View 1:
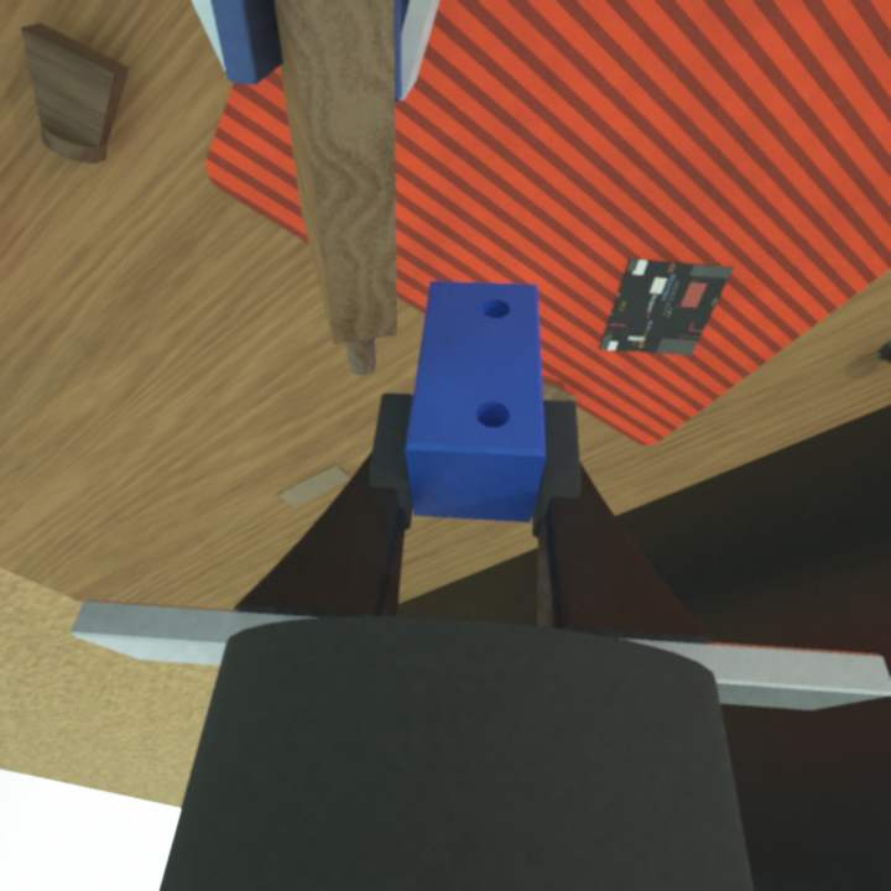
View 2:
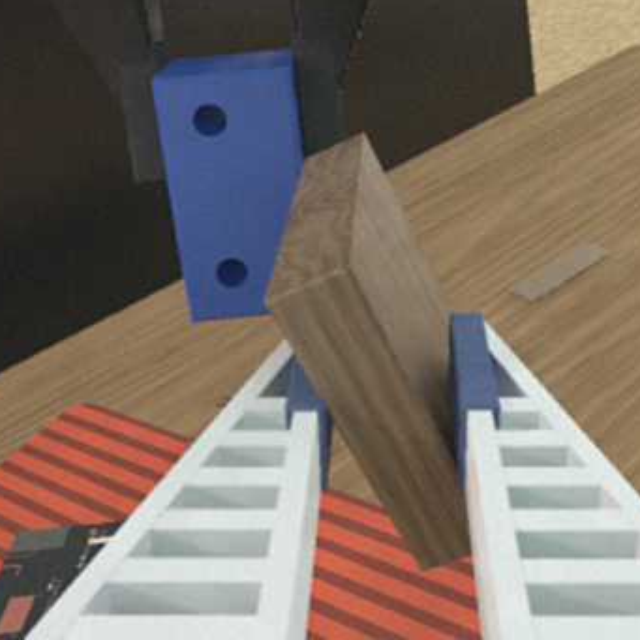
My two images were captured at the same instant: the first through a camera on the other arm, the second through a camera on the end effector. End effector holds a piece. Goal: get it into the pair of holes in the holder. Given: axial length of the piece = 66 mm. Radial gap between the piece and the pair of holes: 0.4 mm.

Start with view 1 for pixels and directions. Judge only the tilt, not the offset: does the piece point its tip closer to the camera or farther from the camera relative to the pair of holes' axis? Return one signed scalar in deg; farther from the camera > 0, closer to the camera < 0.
-3
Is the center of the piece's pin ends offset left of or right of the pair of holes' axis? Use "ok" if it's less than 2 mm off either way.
Left
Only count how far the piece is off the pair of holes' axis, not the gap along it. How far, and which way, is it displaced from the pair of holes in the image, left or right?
30.3 mm left
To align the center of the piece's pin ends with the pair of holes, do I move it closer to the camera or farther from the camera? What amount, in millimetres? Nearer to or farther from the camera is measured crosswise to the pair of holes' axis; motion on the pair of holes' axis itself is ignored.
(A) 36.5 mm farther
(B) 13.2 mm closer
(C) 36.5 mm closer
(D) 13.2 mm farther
B
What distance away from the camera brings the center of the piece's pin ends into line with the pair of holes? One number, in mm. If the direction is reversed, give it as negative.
-13.2
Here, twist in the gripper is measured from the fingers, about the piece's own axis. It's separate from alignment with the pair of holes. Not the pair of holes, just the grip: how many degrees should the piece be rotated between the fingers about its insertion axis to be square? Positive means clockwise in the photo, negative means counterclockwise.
25°
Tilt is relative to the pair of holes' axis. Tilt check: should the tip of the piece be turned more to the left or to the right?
right
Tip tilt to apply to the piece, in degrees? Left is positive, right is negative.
-5°
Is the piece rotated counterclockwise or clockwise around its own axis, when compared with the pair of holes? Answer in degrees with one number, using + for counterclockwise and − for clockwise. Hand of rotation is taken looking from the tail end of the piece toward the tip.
+20
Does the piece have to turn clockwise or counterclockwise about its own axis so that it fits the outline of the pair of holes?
Clockwise
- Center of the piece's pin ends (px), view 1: (349, 321)
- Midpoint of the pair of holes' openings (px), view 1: (494, 357)
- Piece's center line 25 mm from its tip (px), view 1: (338, 209)
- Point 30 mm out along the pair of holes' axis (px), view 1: (505, 222)
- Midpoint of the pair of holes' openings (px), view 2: (221, 198)
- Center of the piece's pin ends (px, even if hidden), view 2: (389, 225)
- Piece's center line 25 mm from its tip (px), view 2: (389, 282)
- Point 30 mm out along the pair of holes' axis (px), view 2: (198, 254)
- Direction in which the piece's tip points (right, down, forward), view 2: [0.02, -0.35, 0.94]
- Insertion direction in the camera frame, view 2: [-0.05, -0.29, 0.96]
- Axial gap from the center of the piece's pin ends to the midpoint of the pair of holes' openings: 0.8 mm
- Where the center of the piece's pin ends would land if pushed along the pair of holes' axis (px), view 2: (389, 224)
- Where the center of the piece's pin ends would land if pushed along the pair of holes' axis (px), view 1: (349, 324)
